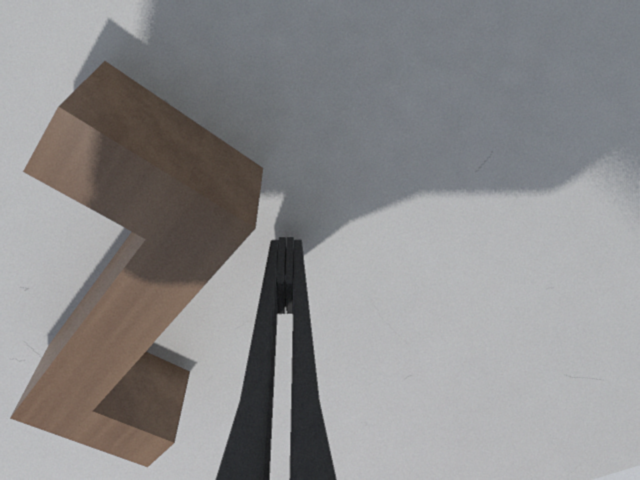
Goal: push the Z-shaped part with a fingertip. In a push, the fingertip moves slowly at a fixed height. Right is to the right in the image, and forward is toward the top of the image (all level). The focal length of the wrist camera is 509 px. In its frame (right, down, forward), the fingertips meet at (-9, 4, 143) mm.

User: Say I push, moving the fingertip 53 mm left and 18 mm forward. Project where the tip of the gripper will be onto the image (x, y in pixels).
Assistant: (78, 200)

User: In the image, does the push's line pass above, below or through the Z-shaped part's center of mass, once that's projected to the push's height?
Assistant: Above it

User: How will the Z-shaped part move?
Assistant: It slides, and turns counterclockwise by about 35° (seen from above).

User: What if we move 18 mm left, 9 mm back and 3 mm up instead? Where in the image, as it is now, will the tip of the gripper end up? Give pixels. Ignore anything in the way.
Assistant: (224, 286)
